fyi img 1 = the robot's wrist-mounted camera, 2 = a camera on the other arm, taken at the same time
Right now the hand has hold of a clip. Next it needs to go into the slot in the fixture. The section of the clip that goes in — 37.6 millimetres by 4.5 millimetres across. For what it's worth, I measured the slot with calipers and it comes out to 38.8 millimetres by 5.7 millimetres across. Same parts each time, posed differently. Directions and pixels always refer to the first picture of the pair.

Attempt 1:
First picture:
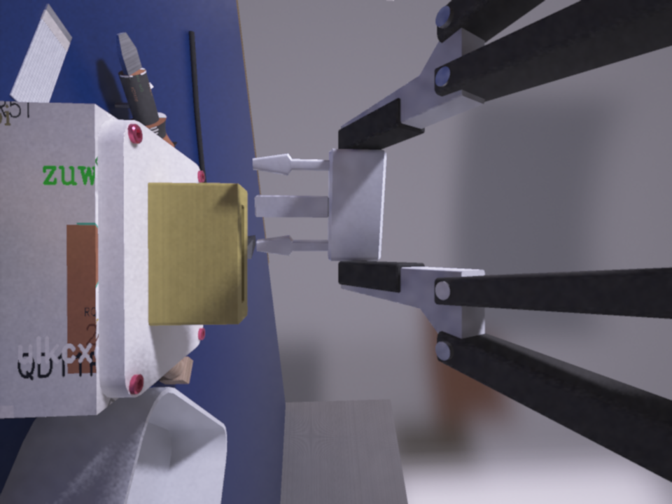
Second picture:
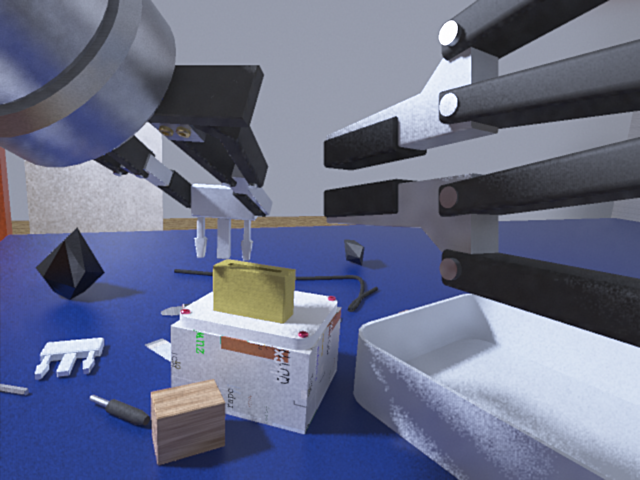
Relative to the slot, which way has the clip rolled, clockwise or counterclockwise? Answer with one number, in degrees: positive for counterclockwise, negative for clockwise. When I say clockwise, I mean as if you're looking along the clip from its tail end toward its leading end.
+15

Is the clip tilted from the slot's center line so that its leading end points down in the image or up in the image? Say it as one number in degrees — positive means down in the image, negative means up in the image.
0

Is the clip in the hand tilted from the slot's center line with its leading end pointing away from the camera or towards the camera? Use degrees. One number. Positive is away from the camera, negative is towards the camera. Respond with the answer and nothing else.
0

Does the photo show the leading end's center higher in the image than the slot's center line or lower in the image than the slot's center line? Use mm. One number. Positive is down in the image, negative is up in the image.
-18.3

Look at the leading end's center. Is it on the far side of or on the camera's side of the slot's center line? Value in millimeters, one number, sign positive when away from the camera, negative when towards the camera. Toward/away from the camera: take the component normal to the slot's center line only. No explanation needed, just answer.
-9.1

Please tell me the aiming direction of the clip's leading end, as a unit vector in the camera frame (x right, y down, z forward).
[-1.00, 0.00, -0.07]

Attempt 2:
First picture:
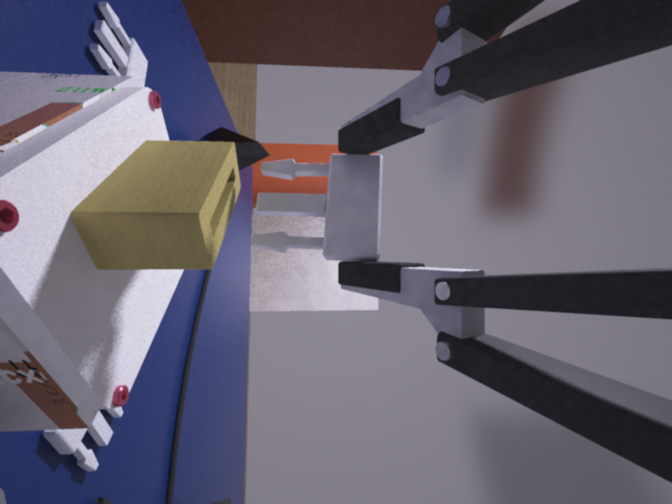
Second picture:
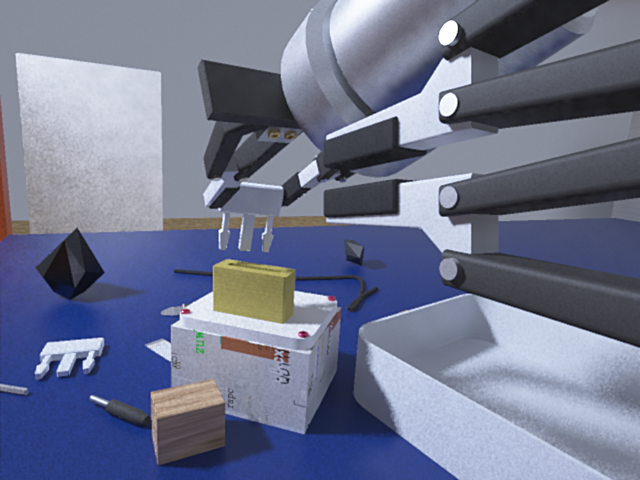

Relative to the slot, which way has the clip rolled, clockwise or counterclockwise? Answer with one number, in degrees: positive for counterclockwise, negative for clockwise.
+37

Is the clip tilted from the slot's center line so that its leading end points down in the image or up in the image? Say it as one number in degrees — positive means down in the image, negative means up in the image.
-1

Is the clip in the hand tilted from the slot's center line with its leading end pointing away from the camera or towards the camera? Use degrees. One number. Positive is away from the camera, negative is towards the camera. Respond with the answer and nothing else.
+10

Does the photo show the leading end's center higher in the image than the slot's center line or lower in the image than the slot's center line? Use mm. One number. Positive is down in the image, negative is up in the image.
+2.0

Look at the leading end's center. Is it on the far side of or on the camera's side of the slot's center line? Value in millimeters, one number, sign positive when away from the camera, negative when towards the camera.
+16.1

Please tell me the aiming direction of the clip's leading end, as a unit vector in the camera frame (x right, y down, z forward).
[-0.99, -0.04, 0.09]

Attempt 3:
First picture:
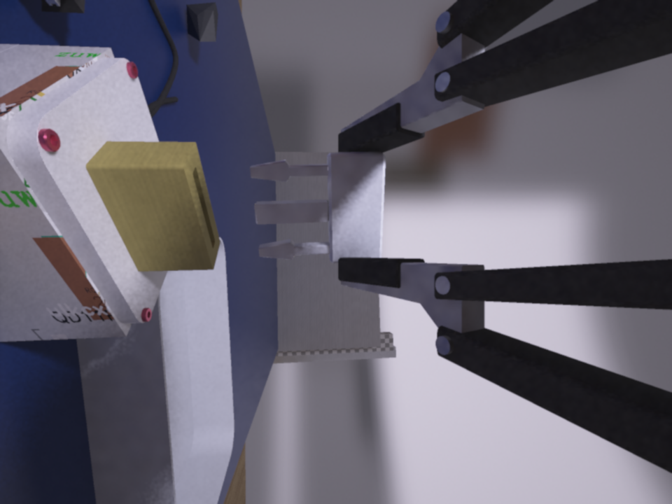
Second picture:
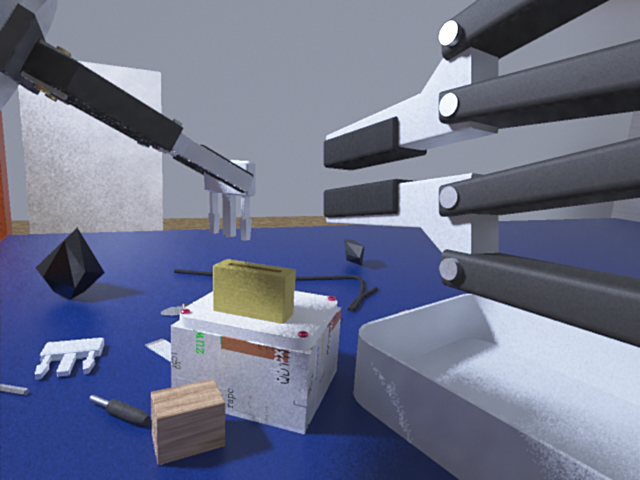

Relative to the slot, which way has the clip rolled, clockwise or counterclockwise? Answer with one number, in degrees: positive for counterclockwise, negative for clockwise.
-21

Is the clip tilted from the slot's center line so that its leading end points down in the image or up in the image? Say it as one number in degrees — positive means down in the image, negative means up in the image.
+2

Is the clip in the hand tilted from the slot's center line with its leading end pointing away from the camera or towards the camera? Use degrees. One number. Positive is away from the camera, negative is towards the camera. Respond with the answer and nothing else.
+1

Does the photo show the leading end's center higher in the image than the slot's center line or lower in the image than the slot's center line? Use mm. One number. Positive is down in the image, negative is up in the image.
+0.9

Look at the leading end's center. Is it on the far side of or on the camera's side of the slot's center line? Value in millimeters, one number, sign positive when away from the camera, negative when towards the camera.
-19.1

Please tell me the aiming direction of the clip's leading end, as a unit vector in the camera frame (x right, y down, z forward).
[-1.00, 0.04, -0.07]
